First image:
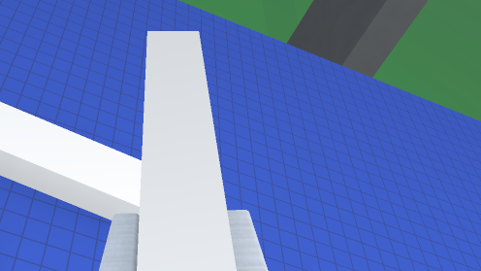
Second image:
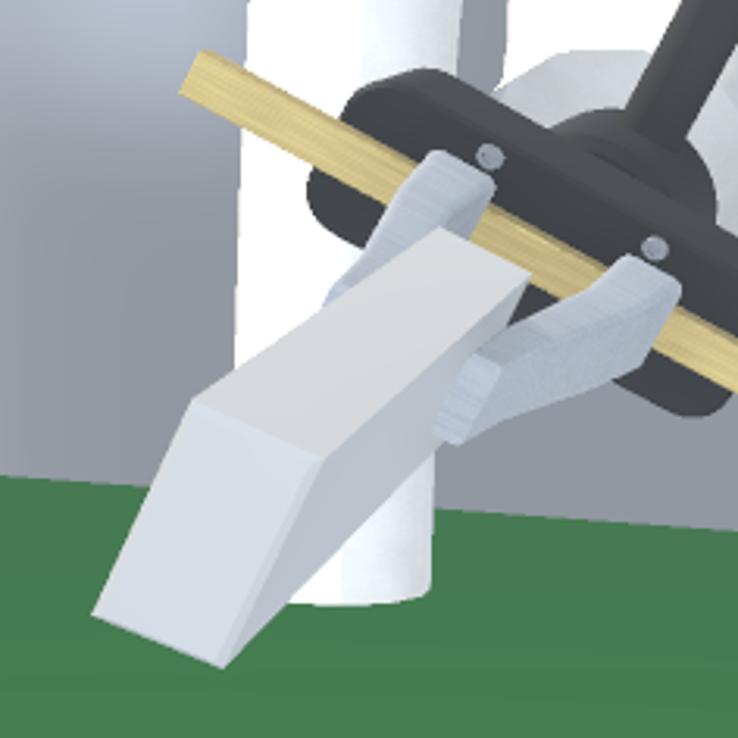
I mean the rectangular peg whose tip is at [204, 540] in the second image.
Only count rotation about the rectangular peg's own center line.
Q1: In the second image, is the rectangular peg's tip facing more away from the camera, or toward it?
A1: toward

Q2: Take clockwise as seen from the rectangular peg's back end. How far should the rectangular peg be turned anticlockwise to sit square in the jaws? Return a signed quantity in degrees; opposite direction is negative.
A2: 2
